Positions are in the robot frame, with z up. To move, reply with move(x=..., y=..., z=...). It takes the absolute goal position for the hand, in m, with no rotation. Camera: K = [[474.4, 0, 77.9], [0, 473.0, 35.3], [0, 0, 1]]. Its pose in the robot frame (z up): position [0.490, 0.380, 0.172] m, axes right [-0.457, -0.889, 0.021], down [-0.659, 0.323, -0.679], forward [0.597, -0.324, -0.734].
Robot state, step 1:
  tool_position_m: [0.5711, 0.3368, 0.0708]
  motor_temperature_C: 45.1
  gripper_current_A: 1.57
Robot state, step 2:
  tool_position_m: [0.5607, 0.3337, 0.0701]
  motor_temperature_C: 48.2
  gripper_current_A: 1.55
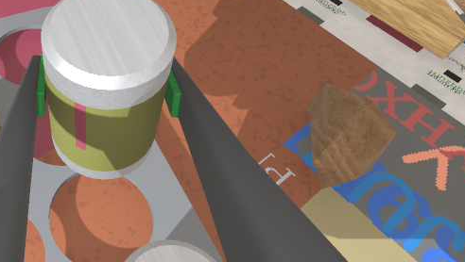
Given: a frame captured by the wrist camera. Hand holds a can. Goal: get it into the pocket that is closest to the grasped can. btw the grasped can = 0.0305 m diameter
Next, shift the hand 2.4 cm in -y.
move(x=0.5607, y=0.3097, z=0.0701)
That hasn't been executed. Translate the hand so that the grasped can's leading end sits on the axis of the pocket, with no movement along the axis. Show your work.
Now at [0.5607, 0.3337, 0.0701]
Move by [-0.0090, 0.0031, 0.0000]
x: 0.5607 - 0.0090 = 0.5517
y: 0.3337 + 0.0031 = 0.3368
z: 0.0701 + 0.0000 = 0.0701
Final answer: move(x=0.5517, y=0.3368, z=0.0701)
